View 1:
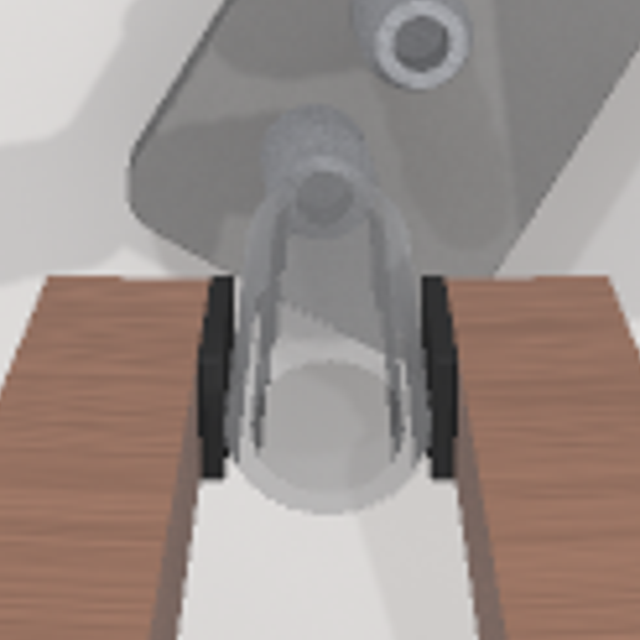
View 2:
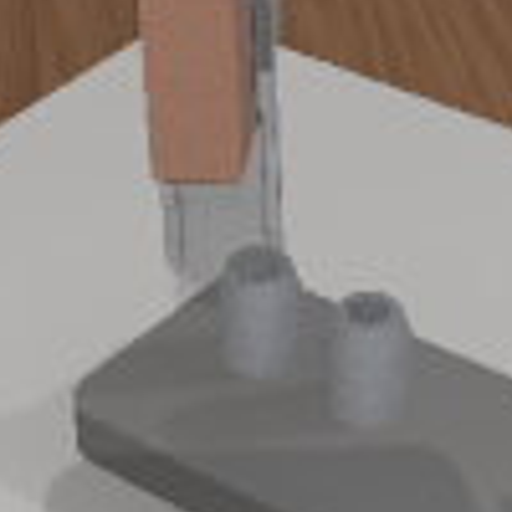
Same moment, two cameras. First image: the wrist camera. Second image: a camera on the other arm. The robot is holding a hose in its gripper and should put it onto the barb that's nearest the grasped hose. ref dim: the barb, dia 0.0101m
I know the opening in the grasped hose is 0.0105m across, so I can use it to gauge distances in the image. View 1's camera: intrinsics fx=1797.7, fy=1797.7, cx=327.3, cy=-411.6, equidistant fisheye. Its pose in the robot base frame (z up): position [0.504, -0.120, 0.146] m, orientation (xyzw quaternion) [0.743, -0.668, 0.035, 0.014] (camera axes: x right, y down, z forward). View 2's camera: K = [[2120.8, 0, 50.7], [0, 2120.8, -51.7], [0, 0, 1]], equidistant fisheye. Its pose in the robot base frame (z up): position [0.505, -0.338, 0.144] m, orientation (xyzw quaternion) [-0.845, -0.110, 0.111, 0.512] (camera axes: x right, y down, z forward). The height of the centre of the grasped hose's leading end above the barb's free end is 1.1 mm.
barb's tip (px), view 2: (258,263)

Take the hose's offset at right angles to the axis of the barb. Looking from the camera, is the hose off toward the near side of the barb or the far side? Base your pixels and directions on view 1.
Far side
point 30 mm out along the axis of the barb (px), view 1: (353,324)
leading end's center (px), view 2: (224,255)
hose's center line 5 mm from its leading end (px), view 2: (222,219)
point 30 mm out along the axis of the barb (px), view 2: (252,48)
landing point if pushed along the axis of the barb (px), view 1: (326,241)
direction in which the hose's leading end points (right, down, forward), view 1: [0.00, 0.00, 1.00]

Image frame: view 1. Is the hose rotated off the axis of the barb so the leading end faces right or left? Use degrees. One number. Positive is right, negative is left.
+4

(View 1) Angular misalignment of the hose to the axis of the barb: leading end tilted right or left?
right
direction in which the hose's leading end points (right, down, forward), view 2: [0.08, 0.92, 0.38]
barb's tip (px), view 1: (324,198)
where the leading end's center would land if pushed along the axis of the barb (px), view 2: (225,263)
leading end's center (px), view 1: (327,246)

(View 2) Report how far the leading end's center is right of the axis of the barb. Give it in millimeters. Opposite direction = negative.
-4.1

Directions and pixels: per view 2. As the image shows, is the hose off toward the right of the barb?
No
